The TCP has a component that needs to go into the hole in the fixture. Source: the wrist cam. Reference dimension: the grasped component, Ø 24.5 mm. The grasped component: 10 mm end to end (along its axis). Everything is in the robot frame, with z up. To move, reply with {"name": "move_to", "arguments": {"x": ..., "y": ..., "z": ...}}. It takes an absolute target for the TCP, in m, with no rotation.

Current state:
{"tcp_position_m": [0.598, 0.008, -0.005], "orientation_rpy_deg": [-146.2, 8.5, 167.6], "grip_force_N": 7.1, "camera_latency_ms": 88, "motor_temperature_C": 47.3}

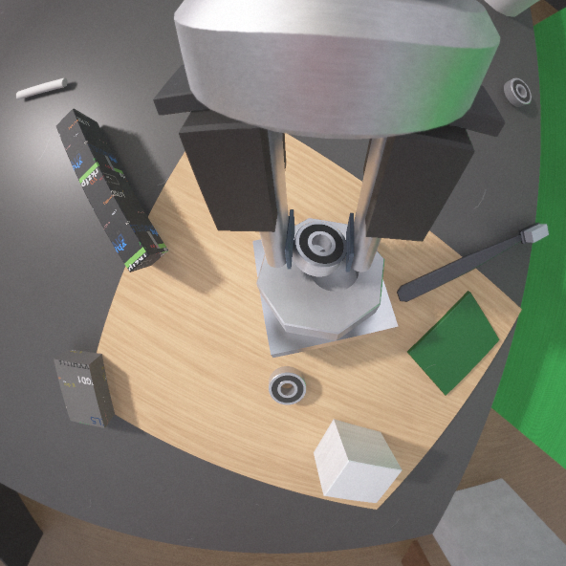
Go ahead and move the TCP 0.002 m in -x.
{"name": "move_to", "arguments": {"x": 0.596, "y": 0.008, "z": -0.005}}
